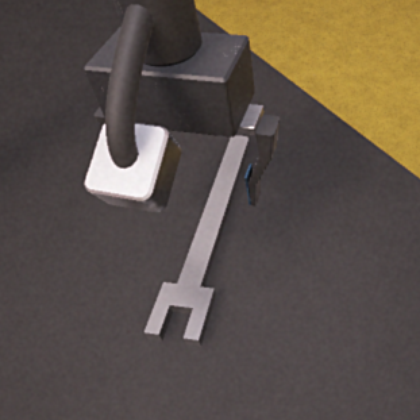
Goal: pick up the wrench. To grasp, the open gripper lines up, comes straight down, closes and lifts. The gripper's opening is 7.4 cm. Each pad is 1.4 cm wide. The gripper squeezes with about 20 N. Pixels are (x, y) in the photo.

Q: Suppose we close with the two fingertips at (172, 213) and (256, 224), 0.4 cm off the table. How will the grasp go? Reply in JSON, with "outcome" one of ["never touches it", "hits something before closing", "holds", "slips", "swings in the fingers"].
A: {"outcome": "holds"}
